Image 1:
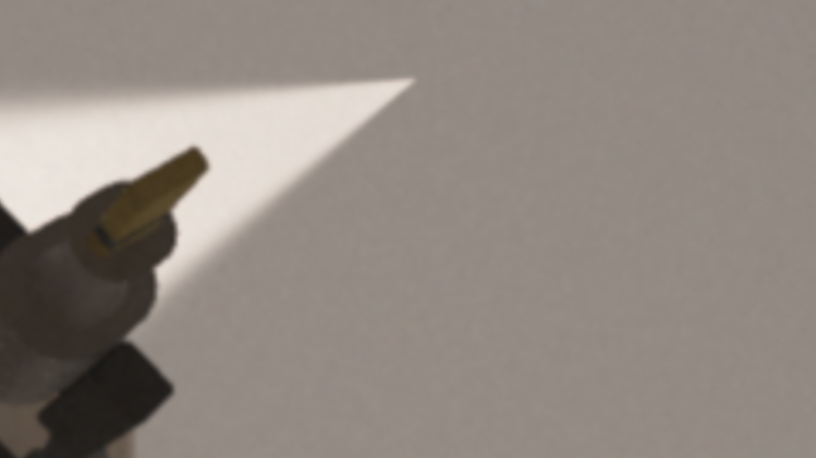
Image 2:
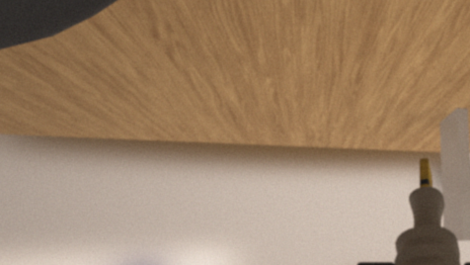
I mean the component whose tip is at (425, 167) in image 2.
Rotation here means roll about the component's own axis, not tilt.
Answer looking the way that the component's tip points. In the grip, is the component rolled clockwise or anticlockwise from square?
anticlockwise
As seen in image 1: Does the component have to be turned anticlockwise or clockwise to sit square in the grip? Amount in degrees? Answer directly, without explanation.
10° anticlockwise
